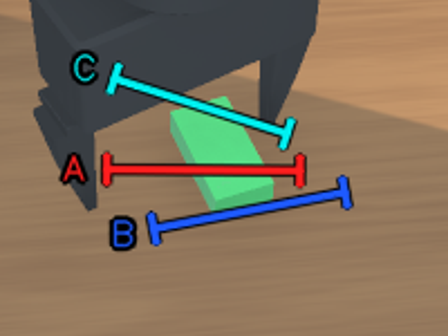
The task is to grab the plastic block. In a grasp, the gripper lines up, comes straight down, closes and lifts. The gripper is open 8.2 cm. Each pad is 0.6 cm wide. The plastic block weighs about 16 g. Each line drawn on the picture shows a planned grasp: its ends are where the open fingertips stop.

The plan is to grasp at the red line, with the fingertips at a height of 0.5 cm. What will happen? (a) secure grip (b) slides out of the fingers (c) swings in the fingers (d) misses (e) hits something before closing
a
